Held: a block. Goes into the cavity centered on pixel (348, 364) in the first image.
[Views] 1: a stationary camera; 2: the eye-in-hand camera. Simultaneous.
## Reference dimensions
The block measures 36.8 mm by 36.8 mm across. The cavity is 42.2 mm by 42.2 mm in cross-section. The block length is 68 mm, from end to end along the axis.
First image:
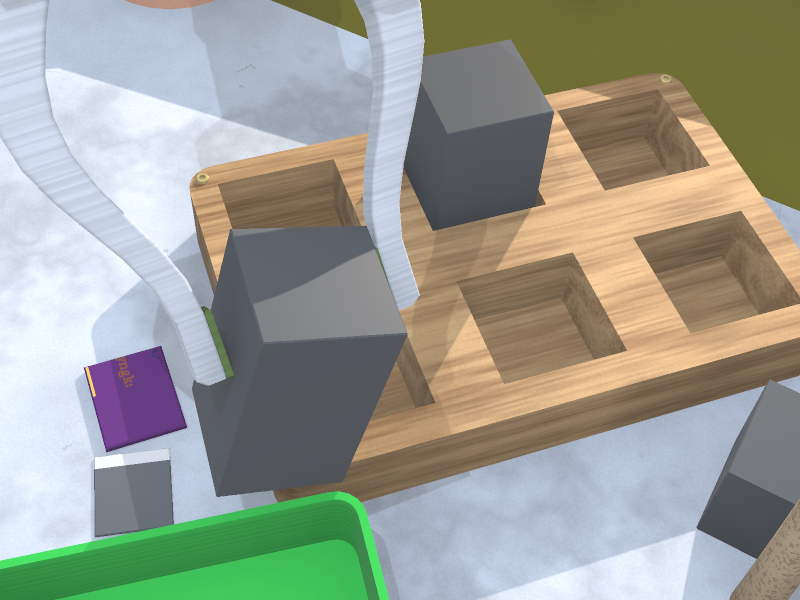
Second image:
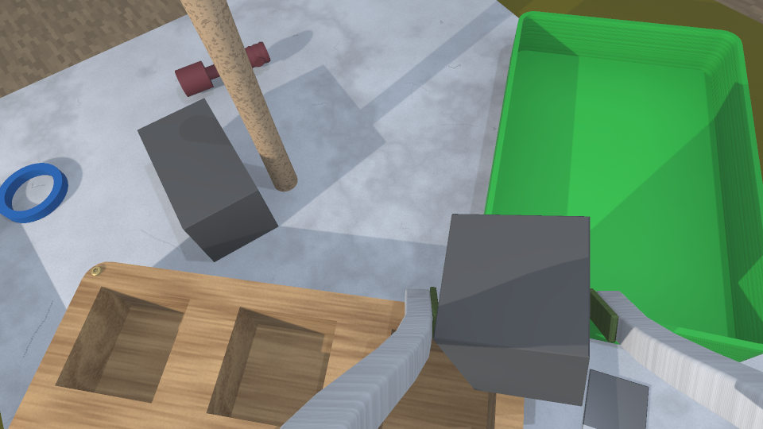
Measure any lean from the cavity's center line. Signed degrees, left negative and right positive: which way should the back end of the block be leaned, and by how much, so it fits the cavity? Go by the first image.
-14°
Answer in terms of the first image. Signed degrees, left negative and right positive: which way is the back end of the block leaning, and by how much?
+14°
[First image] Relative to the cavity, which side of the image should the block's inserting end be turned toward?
Right
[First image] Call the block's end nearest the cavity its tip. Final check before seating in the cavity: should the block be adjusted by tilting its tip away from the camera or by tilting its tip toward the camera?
It should be adjusted by tilting its tip 4° away from the camera.
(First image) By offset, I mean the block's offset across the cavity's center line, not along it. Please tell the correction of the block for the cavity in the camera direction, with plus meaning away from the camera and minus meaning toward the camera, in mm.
+27 mm
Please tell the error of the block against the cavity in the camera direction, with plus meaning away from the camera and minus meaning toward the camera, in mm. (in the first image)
-27 mm
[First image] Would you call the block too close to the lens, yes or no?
Yes
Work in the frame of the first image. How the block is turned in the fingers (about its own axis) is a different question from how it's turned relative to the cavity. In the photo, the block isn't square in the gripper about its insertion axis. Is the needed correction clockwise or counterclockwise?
Counterclockwise
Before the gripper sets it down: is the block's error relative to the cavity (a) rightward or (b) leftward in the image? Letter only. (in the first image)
b
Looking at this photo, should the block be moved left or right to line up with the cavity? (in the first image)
It should be moved right.
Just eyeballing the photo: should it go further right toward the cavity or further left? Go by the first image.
It should go further right.
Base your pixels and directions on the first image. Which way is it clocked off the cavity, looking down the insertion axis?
Clockwise
